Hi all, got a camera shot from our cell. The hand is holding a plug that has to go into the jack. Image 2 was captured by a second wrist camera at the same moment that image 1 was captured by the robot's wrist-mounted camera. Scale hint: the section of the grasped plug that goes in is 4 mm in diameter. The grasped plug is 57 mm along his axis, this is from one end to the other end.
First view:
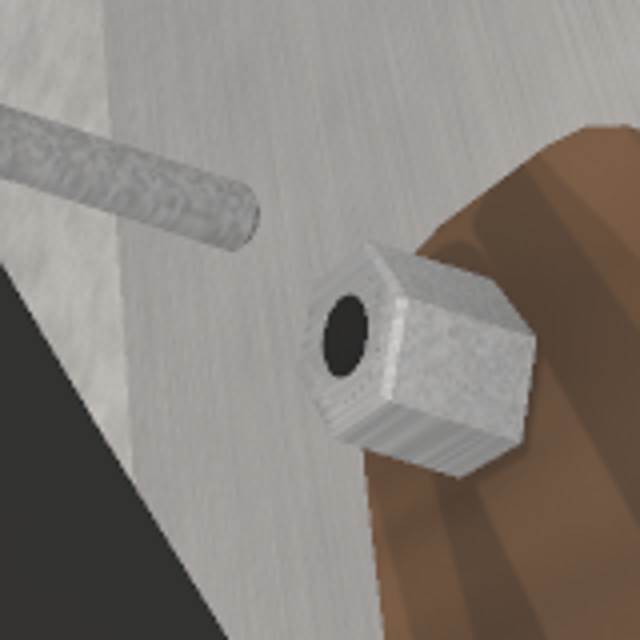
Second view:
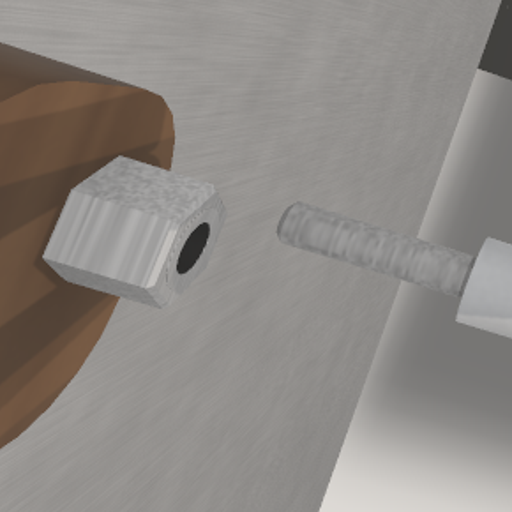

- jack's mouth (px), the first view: (345, 335)
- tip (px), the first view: (246, 220)
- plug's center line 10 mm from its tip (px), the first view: (91, 170)
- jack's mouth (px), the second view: (193, 248)
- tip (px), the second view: (284, 220)
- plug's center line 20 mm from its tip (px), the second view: (492, 285)
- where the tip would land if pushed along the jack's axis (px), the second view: (243, 207)
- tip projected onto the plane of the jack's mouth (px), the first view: (304, 239)
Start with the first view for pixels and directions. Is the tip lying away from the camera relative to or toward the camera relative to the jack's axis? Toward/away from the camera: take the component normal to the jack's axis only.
away
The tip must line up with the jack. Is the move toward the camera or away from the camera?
toward
